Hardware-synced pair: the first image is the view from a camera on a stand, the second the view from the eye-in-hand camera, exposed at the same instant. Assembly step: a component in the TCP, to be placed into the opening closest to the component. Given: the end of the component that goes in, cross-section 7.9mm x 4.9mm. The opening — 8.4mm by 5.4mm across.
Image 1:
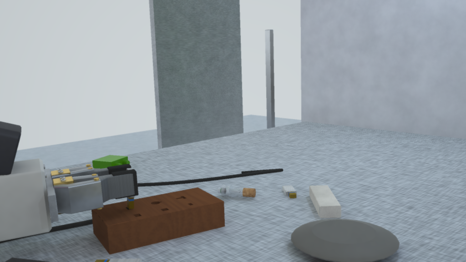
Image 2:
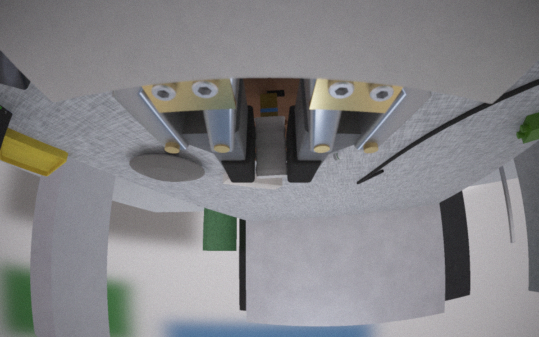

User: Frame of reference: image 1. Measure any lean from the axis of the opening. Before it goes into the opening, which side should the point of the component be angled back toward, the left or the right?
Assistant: It should be angled back toward the right.
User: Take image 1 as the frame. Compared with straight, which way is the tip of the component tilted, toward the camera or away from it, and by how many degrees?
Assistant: Toward the camera, 2°
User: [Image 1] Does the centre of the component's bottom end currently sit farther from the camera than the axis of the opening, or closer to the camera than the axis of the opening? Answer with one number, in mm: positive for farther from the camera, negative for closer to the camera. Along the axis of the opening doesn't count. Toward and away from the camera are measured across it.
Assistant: -3.2
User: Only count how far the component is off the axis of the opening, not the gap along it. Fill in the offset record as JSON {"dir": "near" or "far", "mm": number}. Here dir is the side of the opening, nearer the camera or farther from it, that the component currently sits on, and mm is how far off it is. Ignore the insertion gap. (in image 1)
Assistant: {"dir": "near", "mm": 3.2}
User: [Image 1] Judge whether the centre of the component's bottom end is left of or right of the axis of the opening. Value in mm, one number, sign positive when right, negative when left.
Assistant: 1.1
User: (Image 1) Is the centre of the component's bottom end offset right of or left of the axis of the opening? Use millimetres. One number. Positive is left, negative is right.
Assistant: -1.1
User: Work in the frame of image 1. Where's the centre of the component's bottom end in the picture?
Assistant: (130, 207)
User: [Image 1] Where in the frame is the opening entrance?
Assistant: (129, 208)
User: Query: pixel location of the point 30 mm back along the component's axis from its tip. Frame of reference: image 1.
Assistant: (130, 178)
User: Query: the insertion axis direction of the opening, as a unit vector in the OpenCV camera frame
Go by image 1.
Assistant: [0.03, 0.98, 0.17]
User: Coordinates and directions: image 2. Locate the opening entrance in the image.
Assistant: (275, 93)
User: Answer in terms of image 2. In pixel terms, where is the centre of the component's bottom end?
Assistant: (268, 96)
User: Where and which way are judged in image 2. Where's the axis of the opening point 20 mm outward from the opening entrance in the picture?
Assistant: (276, 130)
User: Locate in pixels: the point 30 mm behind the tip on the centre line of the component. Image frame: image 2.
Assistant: (271, 155)
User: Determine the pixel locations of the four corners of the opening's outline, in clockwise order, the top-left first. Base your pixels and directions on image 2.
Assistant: (266, 90), (284, 89), (284, 96), (267, 97)
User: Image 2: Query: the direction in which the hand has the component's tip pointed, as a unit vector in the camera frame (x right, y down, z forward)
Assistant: [-0.04, -0.97, 0.25]
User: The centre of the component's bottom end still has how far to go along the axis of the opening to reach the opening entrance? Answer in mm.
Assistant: 1.0 mm
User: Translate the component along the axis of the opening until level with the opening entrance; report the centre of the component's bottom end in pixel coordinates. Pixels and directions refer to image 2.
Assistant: (268, 94)
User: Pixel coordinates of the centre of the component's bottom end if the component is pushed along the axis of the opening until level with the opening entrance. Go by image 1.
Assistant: (130, 208)
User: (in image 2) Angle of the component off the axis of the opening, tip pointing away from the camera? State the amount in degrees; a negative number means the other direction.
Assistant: -4
